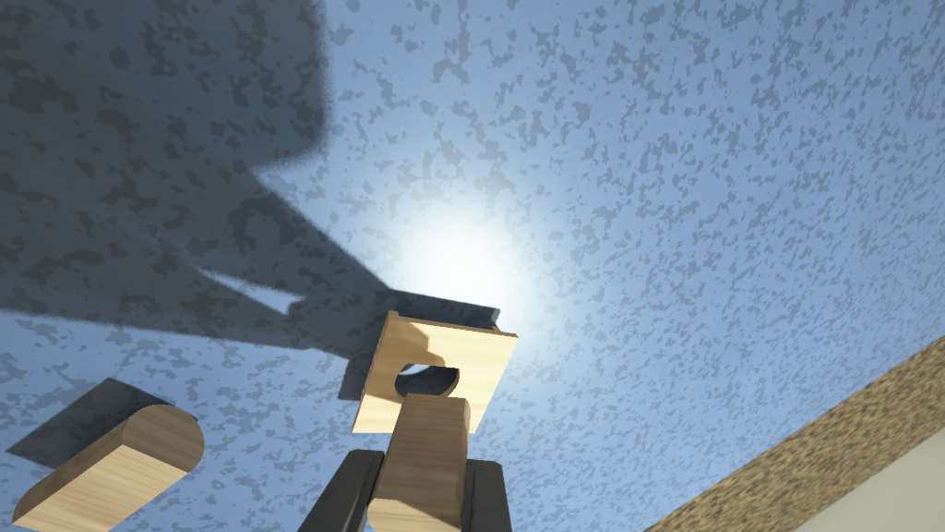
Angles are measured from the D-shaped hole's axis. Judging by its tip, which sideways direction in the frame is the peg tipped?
Right

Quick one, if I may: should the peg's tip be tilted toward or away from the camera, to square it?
Toward

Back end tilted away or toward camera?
toward

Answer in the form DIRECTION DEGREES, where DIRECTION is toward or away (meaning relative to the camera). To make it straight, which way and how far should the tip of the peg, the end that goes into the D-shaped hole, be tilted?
toward 7

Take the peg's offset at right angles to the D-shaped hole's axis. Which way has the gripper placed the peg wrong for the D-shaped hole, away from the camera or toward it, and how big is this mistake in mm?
Away from the camera, 3.4 mm.

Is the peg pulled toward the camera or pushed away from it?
pushed

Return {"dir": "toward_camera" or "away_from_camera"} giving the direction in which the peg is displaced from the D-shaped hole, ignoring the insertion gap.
{"dir": "away_from_camera"}

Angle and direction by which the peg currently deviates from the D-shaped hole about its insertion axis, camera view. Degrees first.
18° counterclockwise

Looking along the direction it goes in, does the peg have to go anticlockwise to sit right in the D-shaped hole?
No
